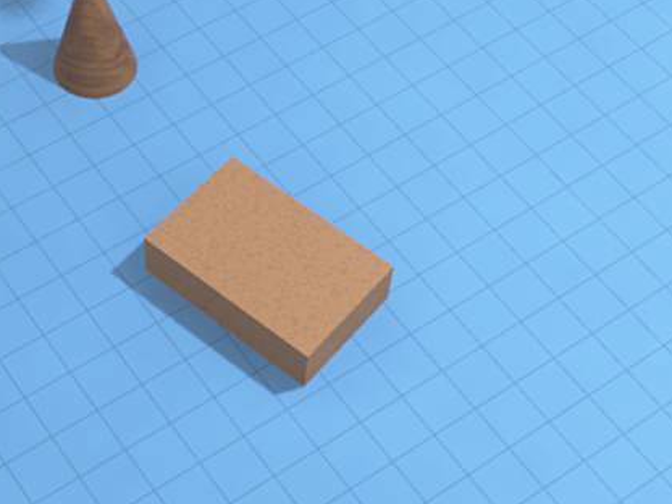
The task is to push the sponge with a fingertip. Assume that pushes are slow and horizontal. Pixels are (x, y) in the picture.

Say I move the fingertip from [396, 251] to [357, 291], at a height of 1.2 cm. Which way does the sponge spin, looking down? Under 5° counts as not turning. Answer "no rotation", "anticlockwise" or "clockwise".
clockwise
